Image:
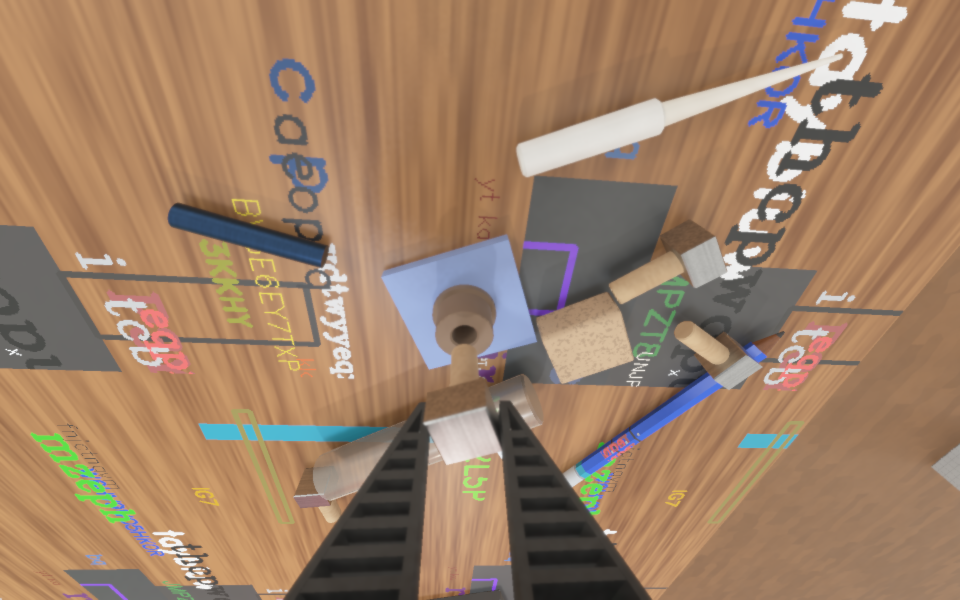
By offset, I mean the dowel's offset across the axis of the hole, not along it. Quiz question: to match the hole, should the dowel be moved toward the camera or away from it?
Toward it

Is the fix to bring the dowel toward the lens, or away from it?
Toward the lens, 1.2 mm.

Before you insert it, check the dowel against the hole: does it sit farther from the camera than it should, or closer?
Farther

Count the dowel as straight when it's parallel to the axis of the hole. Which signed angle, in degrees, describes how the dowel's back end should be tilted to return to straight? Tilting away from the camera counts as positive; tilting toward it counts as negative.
+5°

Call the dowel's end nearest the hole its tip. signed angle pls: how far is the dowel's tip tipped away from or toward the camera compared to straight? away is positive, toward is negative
+5°
